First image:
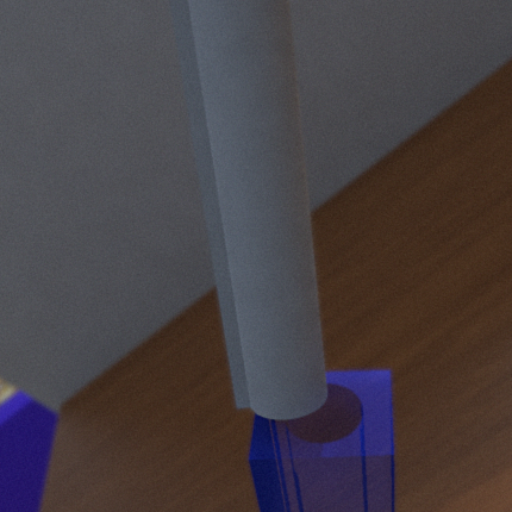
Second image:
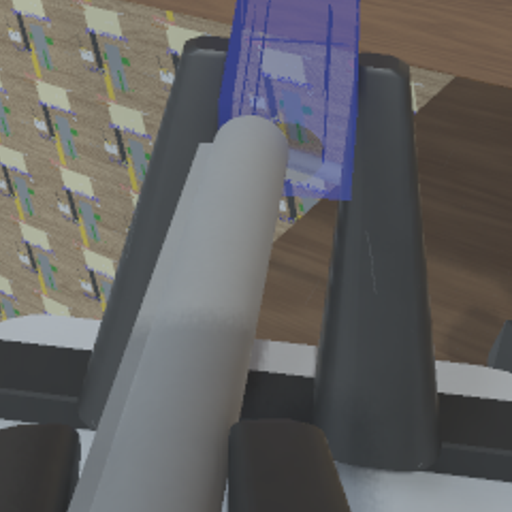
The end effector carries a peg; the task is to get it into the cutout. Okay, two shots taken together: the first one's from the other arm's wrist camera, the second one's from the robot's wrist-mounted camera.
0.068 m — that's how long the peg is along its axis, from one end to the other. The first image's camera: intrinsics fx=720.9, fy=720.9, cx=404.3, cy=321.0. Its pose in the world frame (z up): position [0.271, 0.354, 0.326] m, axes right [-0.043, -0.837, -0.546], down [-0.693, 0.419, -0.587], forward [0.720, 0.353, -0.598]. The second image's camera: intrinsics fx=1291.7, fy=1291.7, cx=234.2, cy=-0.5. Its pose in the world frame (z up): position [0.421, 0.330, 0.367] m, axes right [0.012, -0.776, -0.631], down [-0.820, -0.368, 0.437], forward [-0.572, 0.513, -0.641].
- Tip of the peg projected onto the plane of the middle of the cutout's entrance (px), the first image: (290, 405)
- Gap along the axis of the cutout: 1 mm
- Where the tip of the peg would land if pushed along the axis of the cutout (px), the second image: (251, 143)
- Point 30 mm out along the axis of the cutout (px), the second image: (265, 355)
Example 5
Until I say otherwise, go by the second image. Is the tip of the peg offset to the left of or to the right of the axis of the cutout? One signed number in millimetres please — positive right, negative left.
-4
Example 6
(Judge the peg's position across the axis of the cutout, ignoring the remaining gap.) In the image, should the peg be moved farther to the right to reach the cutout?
Yes
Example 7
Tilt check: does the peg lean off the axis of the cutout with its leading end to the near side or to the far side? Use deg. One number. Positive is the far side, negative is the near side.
+15
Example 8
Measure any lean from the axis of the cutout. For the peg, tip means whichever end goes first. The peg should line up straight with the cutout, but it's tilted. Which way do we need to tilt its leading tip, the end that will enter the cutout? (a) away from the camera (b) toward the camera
b
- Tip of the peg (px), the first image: (288, 397)
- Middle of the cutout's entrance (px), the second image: (285, 153)
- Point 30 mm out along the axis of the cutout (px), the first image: (299, 177)
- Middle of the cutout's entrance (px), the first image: (323, 412)
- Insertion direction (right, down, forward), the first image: [-0.01, 0.75, 0.66]
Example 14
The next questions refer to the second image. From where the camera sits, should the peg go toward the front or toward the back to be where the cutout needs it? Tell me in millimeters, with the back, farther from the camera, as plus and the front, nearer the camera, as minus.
+1 mm
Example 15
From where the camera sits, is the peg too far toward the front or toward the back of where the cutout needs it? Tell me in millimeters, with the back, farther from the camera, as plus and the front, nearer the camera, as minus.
-1 mm
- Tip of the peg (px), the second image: (250, 151)
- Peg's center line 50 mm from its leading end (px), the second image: (181, 417)
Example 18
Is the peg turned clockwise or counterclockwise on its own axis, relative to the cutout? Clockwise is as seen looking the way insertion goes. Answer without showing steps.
Counterclockwise
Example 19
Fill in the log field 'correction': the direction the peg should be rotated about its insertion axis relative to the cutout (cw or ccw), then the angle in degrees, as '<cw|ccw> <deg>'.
cw 6
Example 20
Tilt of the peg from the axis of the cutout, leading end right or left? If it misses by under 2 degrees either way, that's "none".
Right
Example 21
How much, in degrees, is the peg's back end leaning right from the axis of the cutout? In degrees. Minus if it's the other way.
-3
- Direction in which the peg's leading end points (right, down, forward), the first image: [0.03, 0.89, 0.45]
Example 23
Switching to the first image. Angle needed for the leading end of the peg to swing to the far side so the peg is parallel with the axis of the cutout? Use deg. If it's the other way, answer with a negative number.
+15
